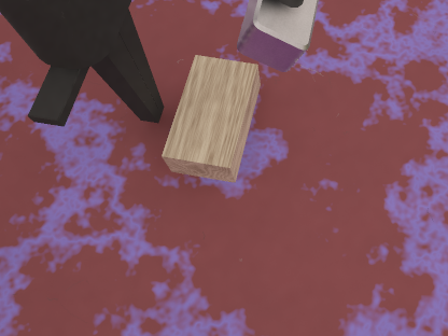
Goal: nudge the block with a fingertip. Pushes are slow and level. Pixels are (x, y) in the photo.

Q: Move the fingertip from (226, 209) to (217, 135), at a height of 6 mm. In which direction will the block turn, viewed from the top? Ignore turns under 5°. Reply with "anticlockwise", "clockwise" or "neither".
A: neither
